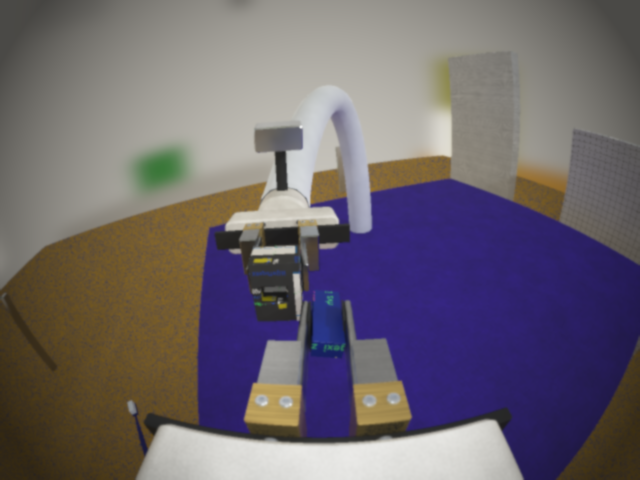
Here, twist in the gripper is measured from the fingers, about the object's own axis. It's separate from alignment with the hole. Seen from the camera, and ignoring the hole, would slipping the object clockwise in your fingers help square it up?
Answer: No
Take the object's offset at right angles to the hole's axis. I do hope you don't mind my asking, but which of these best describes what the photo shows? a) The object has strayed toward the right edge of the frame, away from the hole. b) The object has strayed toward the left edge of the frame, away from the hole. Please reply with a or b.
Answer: a
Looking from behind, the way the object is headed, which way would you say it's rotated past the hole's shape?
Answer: Clockwise.
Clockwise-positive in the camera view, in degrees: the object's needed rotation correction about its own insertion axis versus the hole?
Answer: -8°
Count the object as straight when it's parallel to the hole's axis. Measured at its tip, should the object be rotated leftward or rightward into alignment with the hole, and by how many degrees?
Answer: Leftward, 4°
